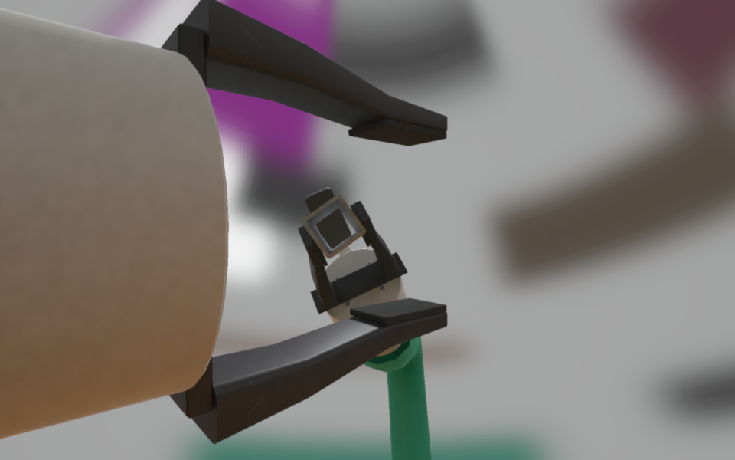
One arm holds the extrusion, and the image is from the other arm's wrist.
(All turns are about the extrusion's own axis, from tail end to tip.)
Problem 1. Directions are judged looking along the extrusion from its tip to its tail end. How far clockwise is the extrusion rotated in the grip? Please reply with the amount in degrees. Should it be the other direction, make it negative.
-11
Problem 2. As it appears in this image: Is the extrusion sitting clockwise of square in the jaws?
No
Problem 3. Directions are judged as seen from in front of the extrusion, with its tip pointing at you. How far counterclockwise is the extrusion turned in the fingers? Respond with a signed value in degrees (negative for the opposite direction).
11
